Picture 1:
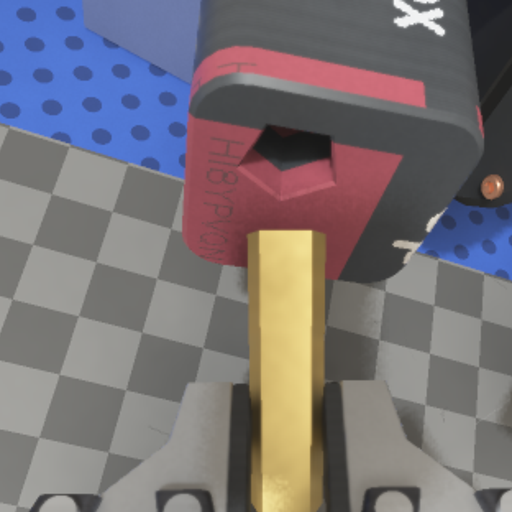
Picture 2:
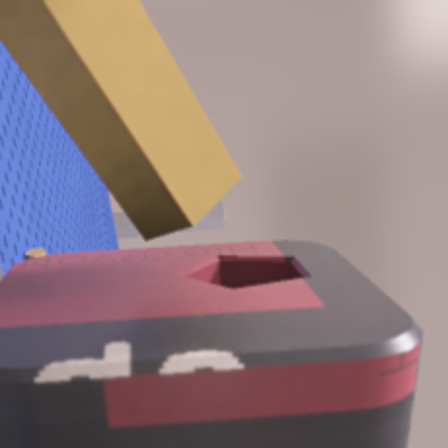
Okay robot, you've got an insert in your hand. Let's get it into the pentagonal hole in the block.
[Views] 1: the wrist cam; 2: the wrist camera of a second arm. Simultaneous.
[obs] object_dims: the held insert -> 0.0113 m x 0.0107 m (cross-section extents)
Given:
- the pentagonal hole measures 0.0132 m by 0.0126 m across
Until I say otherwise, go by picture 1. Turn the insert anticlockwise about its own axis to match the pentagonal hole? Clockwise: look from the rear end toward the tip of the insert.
No
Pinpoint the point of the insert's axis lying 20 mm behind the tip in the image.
[286, 373]
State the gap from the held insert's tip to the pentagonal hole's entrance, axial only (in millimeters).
7.0 mm
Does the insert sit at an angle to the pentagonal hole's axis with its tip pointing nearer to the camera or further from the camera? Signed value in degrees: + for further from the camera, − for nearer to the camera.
-33
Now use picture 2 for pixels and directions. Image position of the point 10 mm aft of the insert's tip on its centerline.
[131, 110]
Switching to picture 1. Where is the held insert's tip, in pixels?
[286, 233]
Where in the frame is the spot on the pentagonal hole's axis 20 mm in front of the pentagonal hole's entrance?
[287, 293]
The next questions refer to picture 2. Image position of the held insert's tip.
[192, 203]
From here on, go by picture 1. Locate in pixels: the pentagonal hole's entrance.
[290, 164]
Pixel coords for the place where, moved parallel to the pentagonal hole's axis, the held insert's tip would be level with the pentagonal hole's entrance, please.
[287, 192]
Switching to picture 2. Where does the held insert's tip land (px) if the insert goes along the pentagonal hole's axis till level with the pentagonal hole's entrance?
[194, 274]
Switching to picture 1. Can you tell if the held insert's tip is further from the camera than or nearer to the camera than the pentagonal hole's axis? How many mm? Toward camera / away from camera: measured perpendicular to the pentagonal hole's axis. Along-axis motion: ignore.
Further, 5.5 mm
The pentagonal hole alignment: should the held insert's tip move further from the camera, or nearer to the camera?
Nearer
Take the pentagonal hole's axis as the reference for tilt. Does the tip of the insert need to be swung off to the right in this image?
Yes.
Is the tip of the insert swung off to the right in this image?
No.
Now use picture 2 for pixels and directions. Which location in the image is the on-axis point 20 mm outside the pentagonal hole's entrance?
[245, 47]
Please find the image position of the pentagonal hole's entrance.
[246, 269]
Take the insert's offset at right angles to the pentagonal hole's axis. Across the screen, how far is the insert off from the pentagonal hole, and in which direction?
5.4 mm to the left
